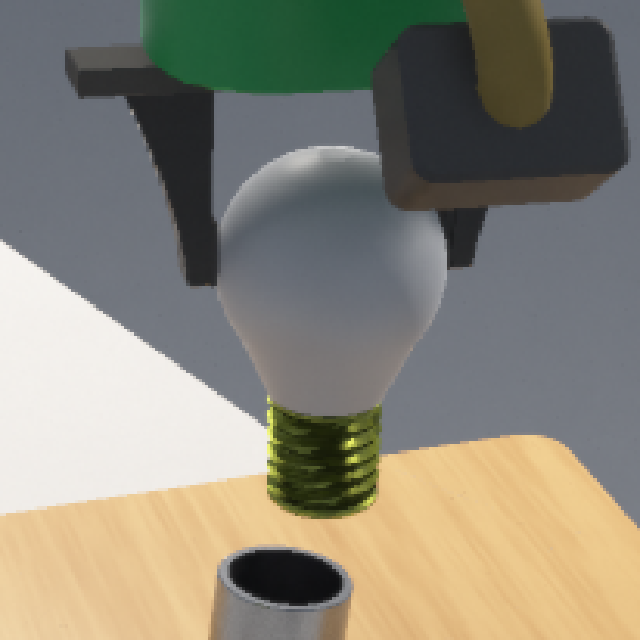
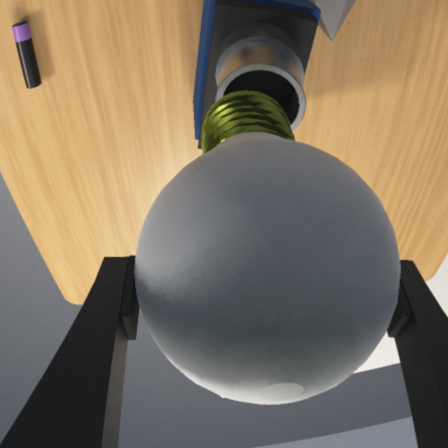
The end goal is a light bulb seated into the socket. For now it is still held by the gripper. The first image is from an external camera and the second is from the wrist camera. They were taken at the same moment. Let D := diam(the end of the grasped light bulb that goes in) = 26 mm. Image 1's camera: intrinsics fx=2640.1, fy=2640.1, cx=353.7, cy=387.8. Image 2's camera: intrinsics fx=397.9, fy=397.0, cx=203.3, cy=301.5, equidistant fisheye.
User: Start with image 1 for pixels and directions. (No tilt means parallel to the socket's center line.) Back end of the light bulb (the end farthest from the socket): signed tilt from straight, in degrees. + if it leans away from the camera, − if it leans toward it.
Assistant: -2°
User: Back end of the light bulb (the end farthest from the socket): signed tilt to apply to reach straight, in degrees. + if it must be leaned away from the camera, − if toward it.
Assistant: 2°
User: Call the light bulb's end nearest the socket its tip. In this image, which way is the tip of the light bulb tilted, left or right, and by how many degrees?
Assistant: Right, 5 degrees
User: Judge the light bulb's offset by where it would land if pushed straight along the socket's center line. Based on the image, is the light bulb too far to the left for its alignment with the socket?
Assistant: No
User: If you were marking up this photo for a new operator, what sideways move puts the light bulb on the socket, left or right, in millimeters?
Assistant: Left, 6 mm
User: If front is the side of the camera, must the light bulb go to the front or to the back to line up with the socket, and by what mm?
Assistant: To the back, 1 mm.
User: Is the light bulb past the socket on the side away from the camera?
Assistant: No
